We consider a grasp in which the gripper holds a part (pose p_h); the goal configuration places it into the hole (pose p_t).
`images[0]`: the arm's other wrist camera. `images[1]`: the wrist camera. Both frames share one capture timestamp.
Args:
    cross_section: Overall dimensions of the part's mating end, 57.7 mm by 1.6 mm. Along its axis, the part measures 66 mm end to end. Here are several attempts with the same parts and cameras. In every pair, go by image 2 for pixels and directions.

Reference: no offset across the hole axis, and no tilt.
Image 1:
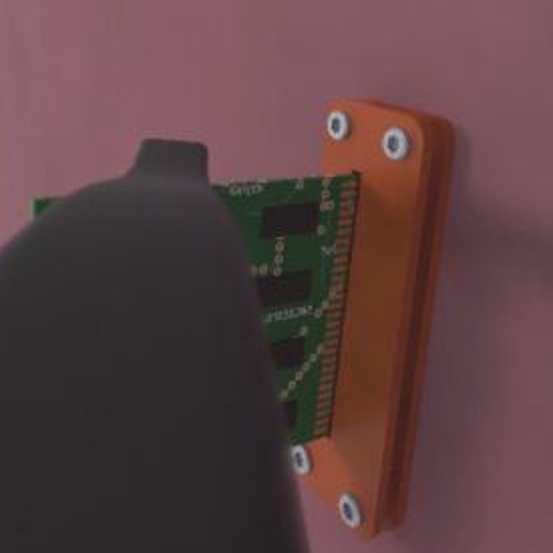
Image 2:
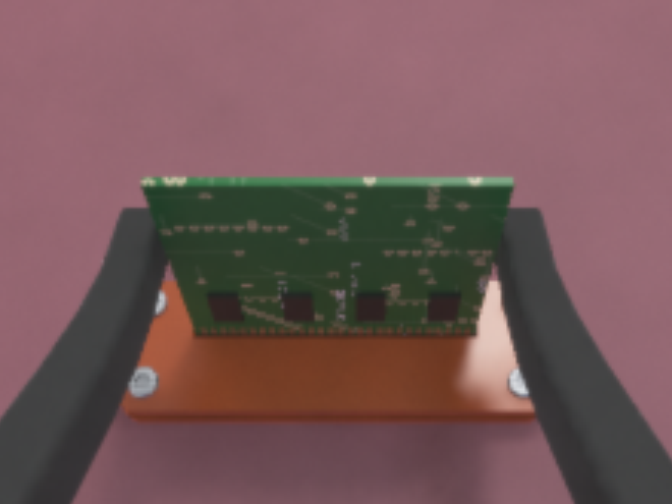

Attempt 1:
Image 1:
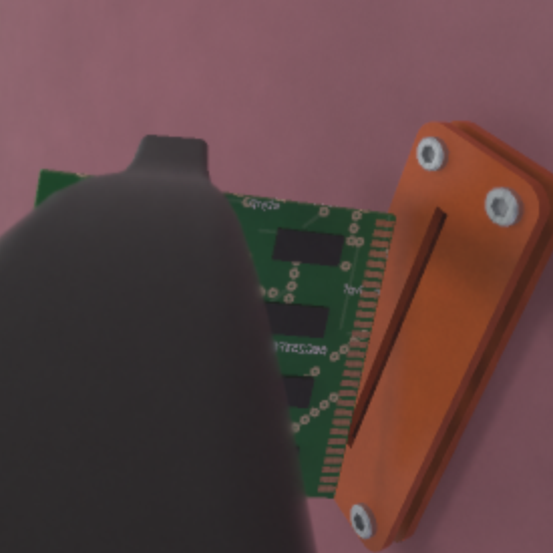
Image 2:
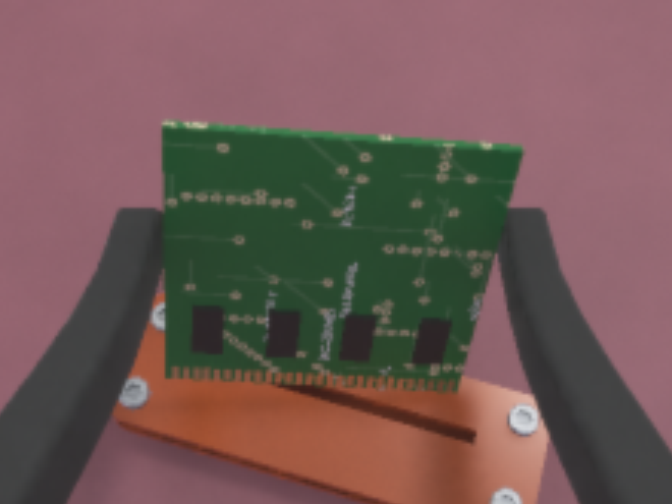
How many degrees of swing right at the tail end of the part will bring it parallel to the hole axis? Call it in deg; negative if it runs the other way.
-8.0

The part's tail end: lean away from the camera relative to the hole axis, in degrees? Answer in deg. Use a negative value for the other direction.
+17.2
